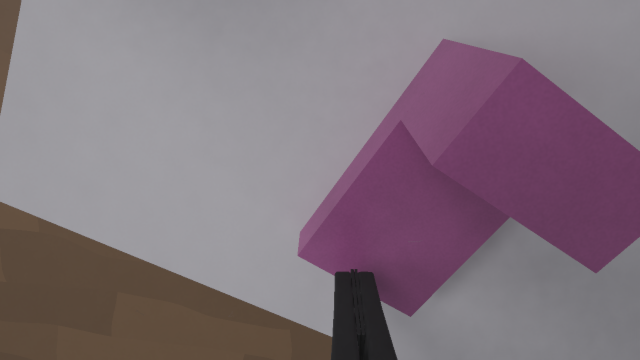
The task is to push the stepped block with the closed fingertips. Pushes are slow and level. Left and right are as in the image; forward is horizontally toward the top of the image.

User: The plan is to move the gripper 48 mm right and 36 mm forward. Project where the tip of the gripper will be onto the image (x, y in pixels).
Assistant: [529, 185]

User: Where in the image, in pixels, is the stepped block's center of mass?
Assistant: [459, 177]

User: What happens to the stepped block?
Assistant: It slides, and turns counterclockwise by about 15° (seen from above).
